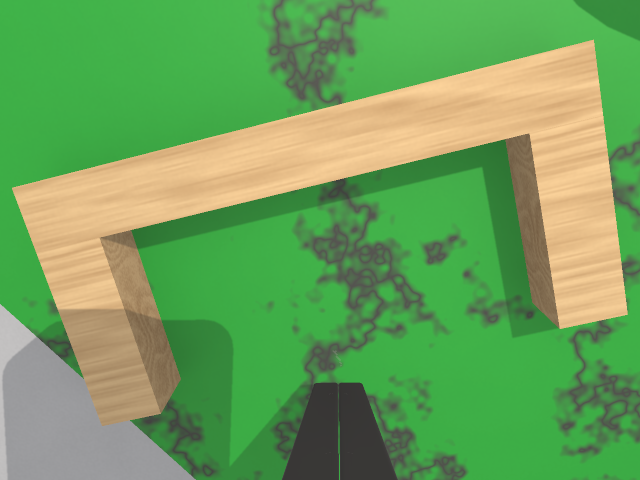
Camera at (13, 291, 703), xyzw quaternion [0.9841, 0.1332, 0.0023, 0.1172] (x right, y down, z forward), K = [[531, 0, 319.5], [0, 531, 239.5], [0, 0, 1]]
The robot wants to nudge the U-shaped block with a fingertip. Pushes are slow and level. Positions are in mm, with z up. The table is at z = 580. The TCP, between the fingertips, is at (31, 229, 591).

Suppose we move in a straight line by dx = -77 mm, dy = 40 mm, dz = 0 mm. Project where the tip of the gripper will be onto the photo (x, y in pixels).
(37, 138)

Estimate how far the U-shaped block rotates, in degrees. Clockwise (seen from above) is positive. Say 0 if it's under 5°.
17

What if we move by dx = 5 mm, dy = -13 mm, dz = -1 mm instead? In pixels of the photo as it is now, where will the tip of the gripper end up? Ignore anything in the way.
(343, 443)

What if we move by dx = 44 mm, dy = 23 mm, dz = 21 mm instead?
(600, 404)
